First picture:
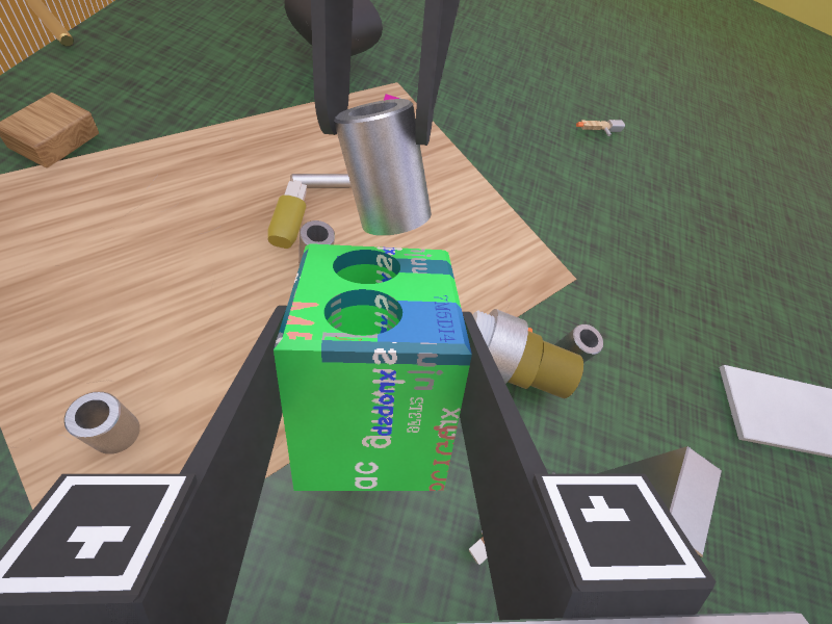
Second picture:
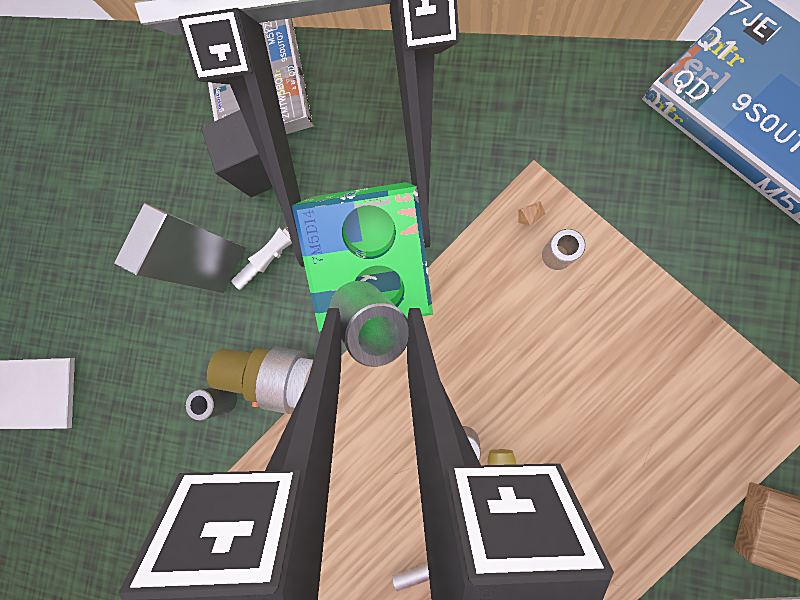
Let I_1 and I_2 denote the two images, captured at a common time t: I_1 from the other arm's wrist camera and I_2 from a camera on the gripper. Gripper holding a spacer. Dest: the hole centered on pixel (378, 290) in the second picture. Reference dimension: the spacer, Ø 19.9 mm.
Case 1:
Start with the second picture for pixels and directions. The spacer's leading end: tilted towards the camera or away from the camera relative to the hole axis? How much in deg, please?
1 deg away
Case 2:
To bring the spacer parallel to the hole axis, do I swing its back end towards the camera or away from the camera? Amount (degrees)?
1 deg away
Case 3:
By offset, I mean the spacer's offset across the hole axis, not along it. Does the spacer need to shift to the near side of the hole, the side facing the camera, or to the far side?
near
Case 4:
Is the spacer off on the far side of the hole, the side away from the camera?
Yes
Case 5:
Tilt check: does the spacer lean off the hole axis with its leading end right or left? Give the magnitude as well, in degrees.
15 deg left
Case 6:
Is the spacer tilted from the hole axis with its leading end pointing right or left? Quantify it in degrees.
15 deg left
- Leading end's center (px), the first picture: (396, 219)
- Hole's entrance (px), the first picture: (366, 265)
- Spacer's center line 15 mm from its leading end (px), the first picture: (385, 166)
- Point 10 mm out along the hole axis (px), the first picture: (367, 235)
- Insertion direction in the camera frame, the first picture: [-0.08, 0.80, 0.59]
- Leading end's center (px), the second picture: (357, 307)
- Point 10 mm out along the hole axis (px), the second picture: (378, 298)
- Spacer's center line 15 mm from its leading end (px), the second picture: (367, 321)
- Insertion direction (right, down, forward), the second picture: [-0.06, -0.29, 0.96]
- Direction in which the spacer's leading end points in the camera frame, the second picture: [-0.31, -0.27, 0.91]
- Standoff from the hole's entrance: 15.0 mm
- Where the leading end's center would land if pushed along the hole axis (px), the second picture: (358, 296)
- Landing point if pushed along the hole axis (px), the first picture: (393, 265)
